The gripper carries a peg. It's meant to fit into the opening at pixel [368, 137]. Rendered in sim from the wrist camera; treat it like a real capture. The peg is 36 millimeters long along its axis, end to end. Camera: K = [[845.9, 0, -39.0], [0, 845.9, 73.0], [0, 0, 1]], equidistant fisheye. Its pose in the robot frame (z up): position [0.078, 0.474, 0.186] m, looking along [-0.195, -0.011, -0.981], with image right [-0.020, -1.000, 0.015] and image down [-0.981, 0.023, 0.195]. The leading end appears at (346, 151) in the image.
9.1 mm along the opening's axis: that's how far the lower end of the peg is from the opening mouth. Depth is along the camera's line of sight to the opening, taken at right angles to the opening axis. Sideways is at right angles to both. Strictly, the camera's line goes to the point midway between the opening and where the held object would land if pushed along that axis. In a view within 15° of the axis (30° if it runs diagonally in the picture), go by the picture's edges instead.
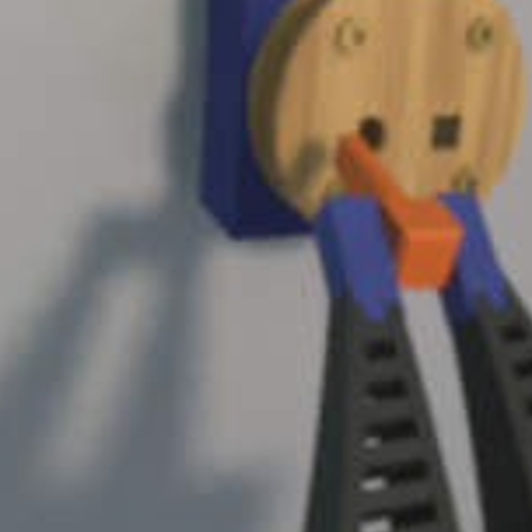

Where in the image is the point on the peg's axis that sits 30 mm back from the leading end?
(412, 243)
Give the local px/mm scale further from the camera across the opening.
4.3
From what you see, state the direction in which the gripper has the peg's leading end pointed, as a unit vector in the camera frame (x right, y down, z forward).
[0.05, -0.37, 0.93]
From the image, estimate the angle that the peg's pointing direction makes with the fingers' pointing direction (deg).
28.7 degrees
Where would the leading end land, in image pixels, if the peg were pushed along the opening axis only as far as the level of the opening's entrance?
(325, 138)
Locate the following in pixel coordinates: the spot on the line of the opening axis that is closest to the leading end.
(391, 150)
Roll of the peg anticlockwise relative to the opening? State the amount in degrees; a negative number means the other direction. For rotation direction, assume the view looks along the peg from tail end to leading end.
-2.5
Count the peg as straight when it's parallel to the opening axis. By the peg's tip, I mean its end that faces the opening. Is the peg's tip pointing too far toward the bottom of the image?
No
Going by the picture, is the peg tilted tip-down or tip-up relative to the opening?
tip-up
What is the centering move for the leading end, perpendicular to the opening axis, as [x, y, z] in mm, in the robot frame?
[-0.3, -9.5, 0.0]
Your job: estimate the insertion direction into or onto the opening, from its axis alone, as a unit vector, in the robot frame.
[0.00, 0.00, -1.00]
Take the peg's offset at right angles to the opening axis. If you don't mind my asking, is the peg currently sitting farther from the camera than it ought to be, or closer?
closer
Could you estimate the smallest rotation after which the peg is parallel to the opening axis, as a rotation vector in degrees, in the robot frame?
[4, 11, 0]
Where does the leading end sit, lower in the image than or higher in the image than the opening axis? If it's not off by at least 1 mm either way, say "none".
Lower
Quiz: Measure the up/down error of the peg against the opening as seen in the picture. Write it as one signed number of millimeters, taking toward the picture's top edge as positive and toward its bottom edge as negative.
-4.4 mm
